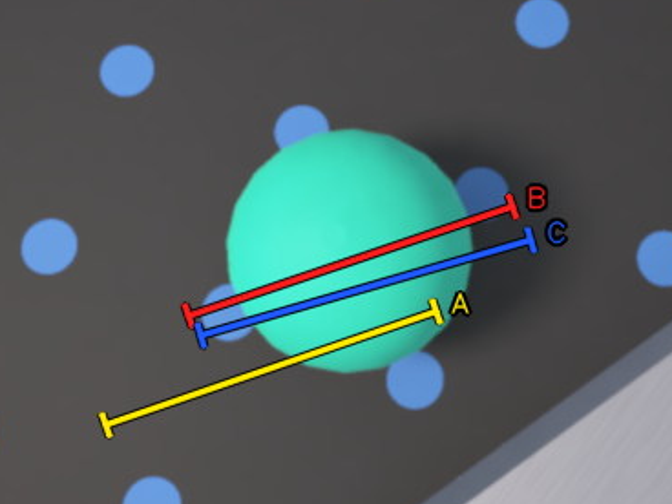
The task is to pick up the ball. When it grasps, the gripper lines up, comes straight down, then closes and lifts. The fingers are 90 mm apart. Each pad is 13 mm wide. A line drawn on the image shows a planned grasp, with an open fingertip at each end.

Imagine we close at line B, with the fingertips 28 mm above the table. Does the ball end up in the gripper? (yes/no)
yes
